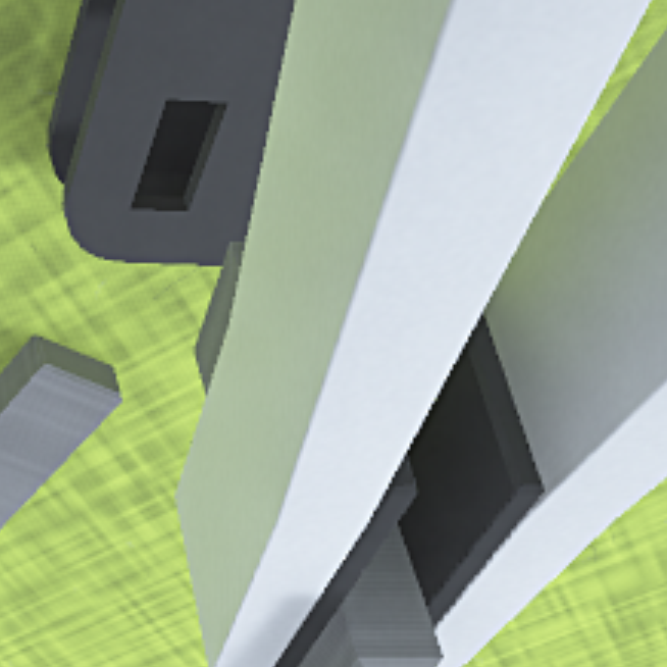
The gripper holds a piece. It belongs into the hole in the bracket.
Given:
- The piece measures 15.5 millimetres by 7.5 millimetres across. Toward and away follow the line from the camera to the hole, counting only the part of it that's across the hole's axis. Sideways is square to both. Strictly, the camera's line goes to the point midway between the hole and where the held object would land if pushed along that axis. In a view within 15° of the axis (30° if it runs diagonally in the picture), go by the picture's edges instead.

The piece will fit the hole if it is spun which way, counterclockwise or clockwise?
clockwise
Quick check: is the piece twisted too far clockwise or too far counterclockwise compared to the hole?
counterclockwise
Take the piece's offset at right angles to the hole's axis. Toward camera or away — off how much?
2.5 mm toward the camera.
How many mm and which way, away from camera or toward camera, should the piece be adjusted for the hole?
2.5 mm away from the camera.
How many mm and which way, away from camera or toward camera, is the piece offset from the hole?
2.5 mm toward the camera.
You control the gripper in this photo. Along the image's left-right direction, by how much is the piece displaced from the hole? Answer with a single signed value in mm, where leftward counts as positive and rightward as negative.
-1.9 mm
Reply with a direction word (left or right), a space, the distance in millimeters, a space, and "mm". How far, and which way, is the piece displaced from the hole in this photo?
right 1.9 mm
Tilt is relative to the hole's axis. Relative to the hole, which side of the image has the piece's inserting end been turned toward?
Right
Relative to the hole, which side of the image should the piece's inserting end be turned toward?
Left
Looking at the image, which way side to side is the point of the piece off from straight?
Right
